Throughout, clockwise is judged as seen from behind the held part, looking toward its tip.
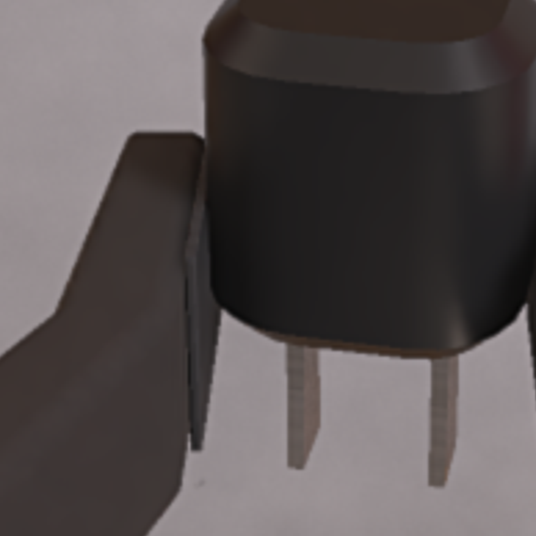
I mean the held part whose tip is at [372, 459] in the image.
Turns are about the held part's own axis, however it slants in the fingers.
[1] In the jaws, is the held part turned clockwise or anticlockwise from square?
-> Clockwise
